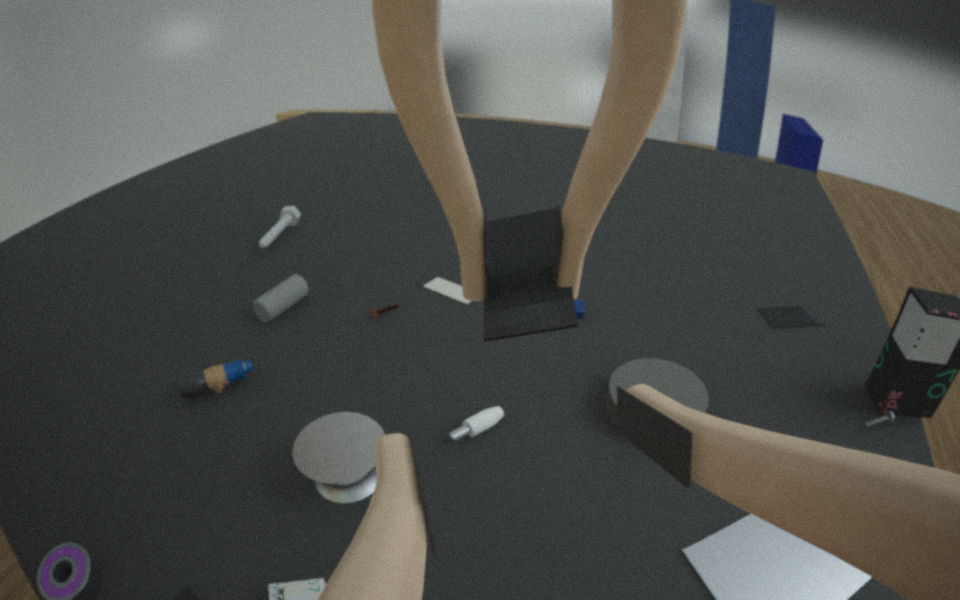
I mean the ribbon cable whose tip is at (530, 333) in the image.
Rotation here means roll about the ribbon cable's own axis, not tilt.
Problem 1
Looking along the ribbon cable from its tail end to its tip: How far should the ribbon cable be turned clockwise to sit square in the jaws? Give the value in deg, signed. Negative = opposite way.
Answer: -14
